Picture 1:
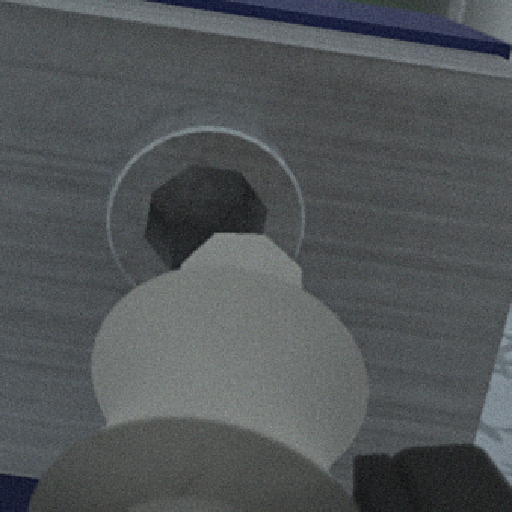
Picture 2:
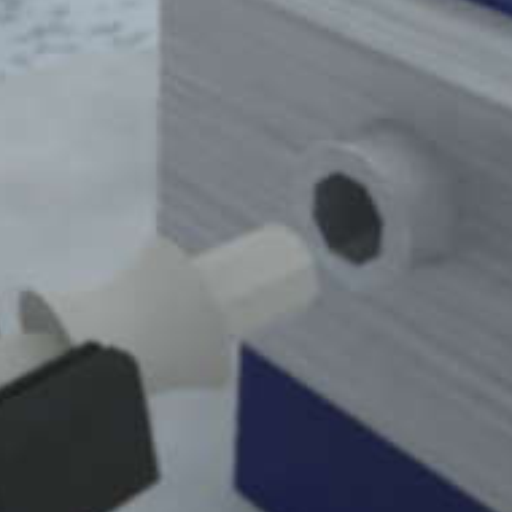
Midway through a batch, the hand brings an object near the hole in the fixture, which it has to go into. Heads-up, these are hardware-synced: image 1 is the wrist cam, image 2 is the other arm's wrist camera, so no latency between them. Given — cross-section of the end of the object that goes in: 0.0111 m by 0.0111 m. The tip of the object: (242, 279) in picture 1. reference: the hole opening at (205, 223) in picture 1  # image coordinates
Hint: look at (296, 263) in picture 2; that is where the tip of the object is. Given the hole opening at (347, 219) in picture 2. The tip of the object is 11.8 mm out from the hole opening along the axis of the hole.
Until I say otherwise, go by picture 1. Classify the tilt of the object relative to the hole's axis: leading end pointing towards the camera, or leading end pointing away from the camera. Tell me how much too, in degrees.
Towards, 4°
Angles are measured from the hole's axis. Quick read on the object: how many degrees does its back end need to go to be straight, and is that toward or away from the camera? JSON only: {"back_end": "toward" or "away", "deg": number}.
{"back_end": "toward", "deg": 4}
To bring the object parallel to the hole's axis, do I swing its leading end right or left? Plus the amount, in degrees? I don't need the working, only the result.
Left, 12°
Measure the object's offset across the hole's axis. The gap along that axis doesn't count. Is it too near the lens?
No
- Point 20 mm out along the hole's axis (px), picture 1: (223, 303)
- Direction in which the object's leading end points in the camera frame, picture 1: [0.19, -0.33, 0.92]
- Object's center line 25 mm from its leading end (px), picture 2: (126, 339)
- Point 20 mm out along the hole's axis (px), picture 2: (233, 269)
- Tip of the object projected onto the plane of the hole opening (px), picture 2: (362, 233)
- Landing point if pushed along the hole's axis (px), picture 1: (230, 235)
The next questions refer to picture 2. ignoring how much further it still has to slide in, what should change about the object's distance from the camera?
make it farther
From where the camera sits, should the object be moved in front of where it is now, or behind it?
behind
